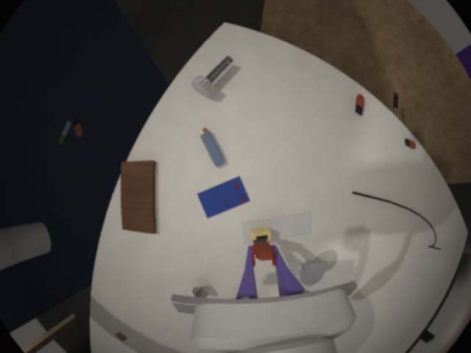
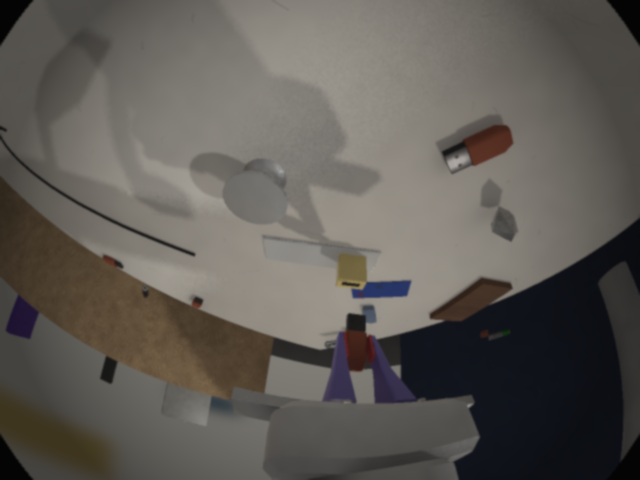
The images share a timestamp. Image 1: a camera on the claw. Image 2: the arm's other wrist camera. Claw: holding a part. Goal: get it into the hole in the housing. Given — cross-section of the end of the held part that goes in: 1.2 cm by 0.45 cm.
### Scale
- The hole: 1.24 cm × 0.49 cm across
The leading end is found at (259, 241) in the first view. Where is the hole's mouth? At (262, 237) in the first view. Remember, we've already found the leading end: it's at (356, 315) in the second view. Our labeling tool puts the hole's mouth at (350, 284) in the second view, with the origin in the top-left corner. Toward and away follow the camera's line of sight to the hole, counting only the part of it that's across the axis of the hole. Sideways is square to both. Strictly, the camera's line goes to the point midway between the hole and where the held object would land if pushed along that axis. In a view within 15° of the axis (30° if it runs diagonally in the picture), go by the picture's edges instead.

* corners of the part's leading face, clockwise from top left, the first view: (253, 239), (266, 239), (266, 243), (253, 244)
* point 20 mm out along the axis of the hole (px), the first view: (265, 243)
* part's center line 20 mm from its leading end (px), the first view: (262, 249)
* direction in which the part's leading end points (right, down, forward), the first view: [0.01, 0.06, 1.00]
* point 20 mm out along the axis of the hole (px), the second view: (349, 312)
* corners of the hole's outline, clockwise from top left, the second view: (342, 281), (360, 283), (359, 287), (341, 285)
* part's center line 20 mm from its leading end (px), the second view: (355, 344)
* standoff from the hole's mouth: 20.4 mm
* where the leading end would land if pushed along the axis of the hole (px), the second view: (356, 287)
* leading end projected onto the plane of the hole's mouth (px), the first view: (257, 235)
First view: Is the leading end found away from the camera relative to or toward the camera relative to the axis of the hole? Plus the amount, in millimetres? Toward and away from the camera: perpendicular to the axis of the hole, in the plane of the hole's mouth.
4.4 mm toward
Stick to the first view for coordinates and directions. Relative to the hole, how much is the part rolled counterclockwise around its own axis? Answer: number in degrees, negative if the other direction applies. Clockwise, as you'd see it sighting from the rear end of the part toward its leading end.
-6
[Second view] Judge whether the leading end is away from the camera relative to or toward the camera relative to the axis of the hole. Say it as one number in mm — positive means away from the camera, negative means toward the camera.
4.0
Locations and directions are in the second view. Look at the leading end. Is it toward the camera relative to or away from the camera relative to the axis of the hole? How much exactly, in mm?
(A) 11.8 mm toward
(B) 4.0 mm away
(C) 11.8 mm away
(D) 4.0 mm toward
B
